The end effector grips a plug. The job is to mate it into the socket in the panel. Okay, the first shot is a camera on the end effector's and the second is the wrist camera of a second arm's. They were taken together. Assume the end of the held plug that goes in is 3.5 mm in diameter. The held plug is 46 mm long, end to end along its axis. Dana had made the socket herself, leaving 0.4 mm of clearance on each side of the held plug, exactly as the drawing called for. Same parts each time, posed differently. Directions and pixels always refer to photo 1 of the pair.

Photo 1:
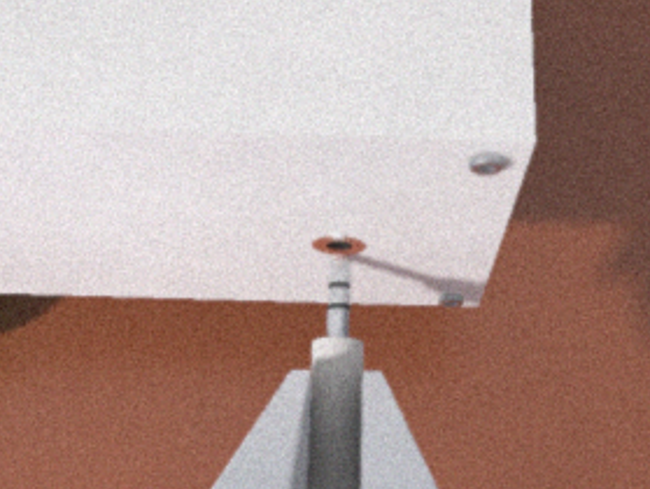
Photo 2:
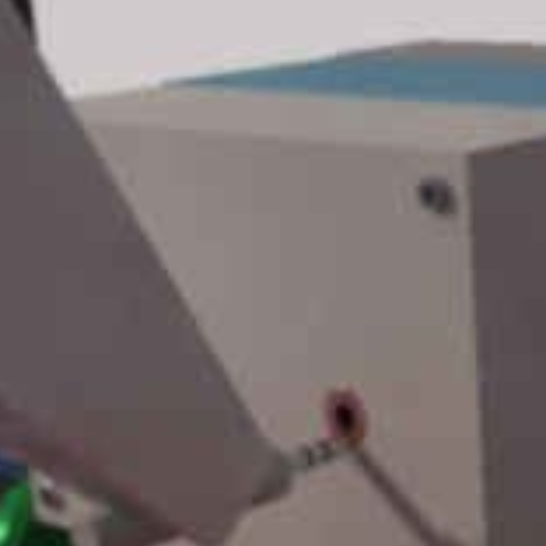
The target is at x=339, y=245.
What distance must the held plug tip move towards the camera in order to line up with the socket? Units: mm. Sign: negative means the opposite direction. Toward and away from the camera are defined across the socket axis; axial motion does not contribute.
3.7
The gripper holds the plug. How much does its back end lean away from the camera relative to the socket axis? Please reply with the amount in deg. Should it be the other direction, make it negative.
0
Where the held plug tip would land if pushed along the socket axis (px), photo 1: x=340, y=253
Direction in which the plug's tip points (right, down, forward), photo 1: [0.01, -0.93, 0.37]

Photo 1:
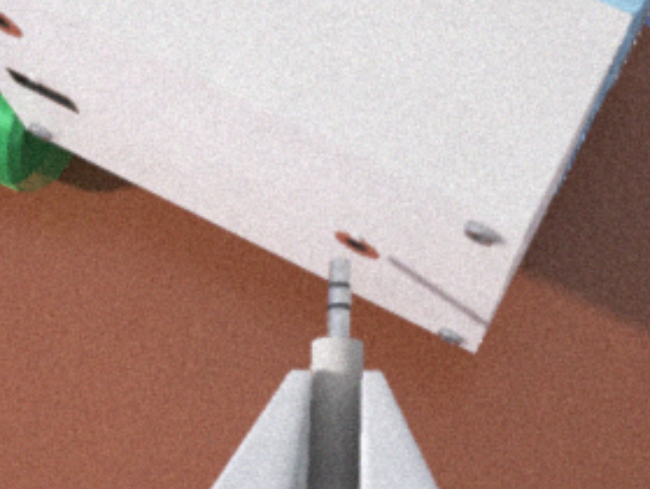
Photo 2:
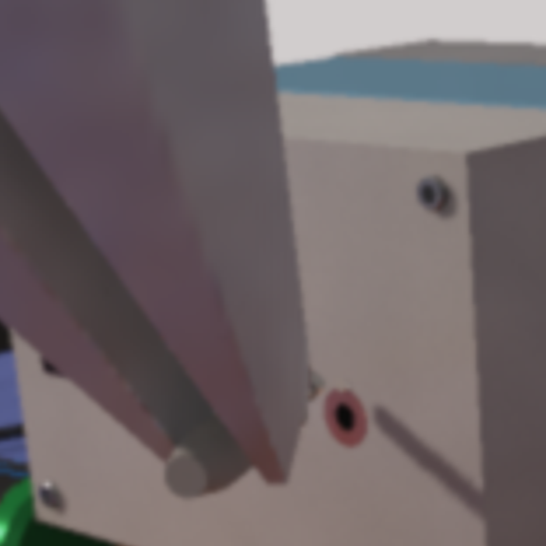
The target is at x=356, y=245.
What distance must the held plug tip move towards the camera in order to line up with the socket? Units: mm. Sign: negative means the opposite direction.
-6.2
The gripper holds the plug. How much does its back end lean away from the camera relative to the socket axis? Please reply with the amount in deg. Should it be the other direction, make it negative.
-7
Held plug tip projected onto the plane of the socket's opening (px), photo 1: x=355, y=232
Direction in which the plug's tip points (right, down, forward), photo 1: [0.01, -0.93, 0.37]

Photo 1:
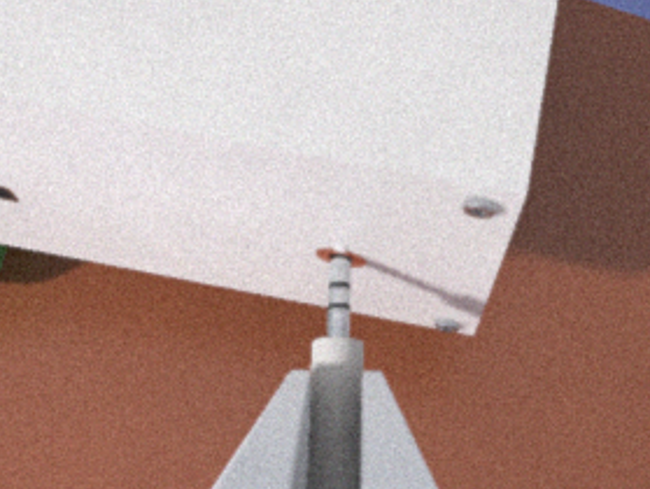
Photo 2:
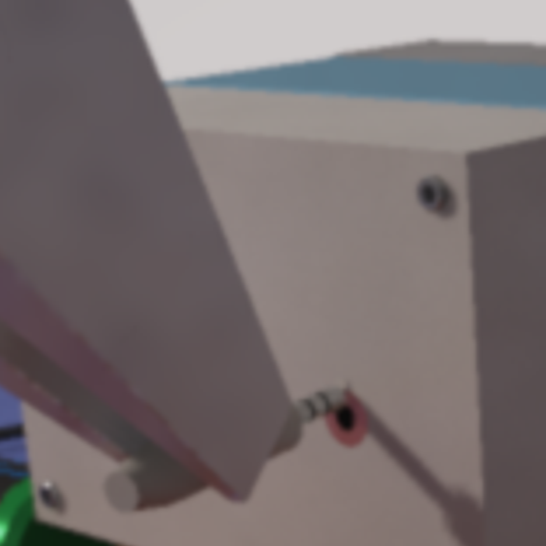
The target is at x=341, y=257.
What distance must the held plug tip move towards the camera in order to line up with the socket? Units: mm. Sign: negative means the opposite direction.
-3.4
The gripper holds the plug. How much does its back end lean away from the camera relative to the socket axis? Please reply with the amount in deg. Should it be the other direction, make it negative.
-2
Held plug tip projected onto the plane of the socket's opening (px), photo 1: x=342, y=251
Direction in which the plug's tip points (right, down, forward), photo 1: [0.01, -0.93, 0.37]

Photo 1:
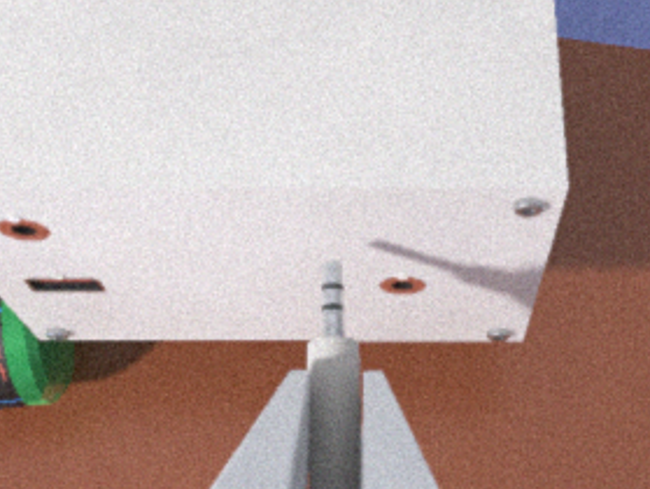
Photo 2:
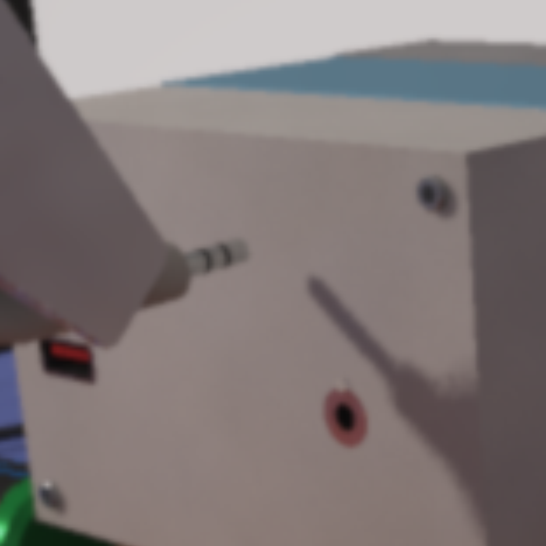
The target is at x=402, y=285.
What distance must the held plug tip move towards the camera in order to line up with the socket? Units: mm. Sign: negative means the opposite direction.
-23.6
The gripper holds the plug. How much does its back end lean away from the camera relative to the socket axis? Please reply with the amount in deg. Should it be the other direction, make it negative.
1
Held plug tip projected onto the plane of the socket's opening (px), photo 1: x=332, y=229
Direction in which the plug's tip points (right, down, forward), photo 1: [-0.04, -0.90, 0.42]

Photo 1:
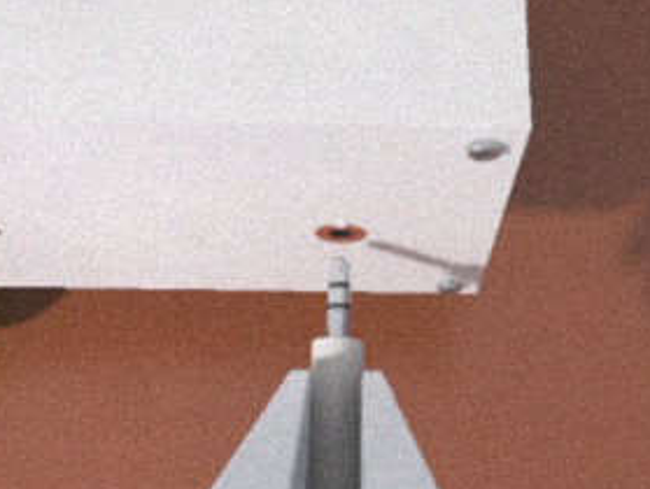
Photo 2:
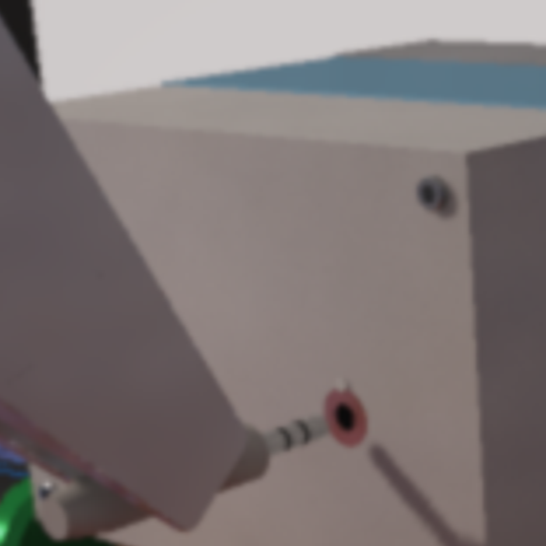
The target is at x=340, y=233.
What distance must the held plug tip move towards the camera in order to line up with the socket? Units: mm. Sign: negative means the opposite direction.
0.0
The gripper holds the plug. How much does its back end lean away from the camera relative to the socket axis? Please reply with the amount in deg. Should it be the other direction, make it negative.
0
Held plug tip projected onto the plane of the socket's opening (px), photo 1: x=340, y=233
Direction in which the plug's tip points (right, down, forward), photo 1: [0.01, -0.93, 0.37]
